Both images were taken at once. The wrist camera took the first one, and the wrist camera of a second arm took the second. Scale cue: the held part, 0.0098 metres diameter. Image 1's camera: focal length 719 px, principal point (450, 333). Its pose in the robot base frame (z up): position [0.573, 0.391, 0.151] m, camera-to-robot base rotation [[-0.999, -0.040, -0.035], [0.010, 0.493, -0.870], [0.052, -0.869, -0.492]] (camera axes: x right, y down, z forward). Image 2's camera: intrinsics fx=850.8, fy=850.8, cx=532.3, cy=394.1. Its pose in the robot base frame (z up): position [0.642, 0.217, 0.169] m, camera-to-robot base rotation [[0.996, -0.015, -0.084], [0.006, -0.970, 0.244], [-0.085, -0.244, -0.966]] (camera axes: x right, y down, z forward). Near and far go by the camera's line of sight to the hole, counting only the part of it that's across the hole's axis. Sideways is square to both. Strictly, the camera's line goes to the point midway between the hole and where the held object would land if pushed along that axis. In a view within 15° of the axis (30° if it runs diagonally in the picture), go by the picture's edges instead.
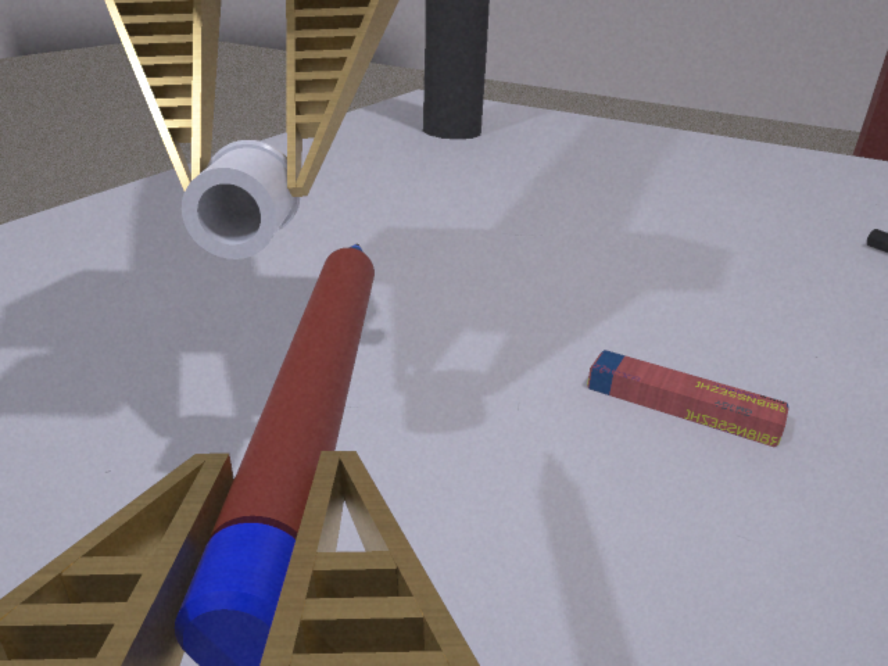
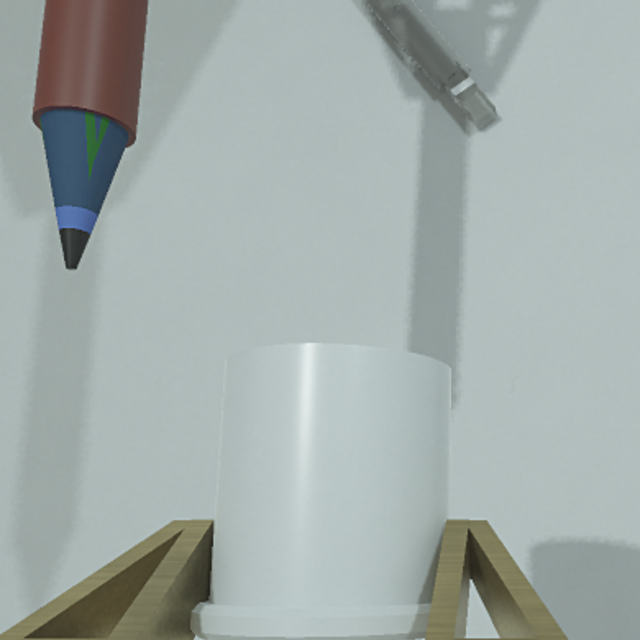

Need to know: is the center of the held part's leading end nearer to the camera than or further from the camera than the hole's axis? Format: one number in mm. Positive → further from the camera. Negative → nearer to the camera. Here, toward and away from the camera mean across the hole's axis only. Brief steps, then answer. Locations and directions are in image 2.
Image 2: leading end at (71, 268), hole at (341, 369)
Image 1: leading end at (357, 245), hole at (229, 214)
Let g be the gap along the axis, d the offset away from image 2's camera, and s the offset to the right in image 2
s ≈ -25.4 mm
In image 2 it looks 9.0 mm out along the axis: 0.98 g - 0.2 d - 0.03 s = 9.0
In image 1 it looks 22.8 mm across the axis (right is positive): 0.94 d - 0.35 s = 22.8
Solving: g = 11.4 mm, d = 14.8 mm
Answer: 14.8
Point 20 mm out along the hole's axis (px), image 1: (202, 243)
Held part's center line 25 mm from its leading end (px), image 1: (342, 291)
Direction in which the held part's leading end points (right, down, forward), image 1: [-0.01, -0.43, 0.90]
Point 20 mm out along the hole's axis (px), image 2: (349, 171)
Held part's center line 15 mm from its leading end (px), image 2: (85, 132)
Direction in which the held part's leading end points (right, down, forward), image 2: [0.00, 0.98, -0.18]
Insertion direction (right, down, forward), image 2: [0.00, 0.98, -0.18]
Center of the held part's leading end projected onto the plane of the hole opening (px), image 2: (60, 378)
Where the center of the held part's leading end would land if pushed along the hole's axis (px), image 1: (362, 229)
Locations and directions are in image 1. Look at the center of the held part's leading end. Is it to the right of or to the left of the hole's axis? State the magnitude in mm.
26.1 mm right
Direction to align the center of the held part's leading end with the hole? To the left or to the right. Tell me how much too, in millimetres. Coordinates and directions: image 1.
26.1 mm left
